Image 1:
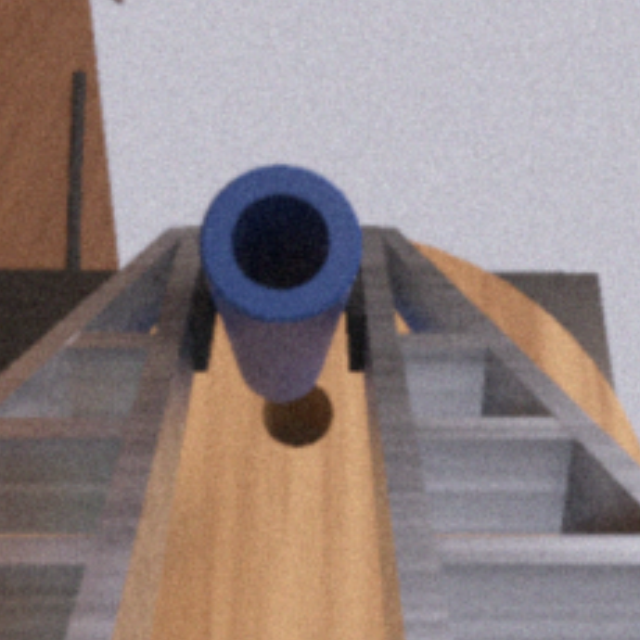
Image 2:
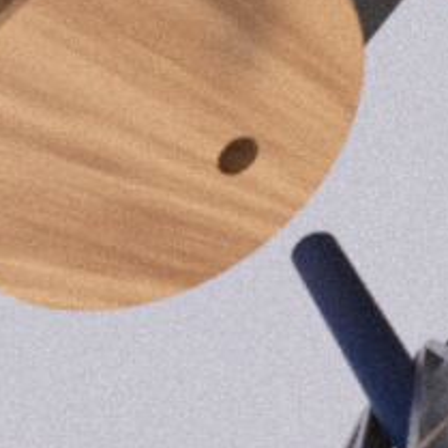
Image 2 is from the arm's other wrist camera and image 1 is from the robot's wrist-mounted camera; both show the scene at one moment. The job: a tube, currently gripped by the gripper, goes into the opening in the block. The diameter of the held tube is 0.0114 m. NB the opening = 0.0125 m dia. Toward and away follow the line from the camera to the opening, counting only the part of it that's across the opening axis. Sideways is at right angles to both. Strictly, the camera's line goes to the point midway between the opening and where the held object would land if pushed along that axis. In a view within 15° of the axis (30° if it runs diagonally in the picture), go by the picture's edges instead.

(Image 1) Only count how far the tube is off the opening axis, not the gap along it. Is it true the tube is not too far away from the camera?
Yes
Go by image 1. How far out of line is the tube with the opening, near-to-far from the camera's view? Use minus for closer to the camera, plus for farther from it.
-8.2 mm
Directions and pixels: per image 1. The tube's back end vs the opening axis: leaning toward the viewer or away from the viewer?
toward
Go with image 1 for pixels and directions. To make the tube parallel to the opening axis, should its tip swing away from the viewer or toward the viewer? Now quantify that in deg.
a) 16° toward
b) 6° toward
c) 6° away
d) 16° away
a
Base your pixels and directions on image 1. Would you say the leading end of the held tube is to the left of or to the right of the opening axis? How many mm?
2.5 mm left
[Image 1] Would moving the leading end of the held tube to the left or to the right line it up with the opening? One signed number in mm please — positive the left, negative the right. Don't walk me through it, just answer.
-2.5
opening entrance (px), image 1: [297, 412]
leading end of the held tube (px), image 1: [280, 358]
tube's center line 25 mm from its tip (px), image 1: [280, 331]
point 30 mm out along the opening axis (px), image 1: [298, 341]
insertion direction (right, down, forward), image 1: [-0.01, 0.46, 0.89]
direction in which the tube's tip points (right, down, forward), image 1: [-0.02, 0.20, 0.98]
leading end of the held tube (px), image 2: [314, 251]
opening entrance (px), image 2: [238, 156]
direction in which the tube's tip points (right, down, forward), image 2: [-0.39, -0.61, 0.69]
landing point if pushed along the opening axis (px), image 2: [222, 139]
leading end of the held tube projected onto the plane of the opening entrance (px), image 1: [283, 459]
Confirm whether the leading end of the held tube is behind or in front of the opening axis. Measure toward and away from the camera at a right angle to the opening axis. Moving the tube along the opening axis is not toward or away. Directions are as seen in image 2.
in front
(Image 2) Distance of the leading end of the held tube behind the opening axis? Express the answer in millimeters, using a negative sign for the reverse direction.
-8.6
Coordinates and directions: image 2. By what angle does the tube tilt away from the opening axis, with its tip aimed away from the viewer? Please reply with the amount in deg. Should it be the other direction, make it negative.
15
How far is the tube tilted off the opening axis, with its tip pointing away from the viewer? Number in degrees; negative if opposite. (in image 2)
15
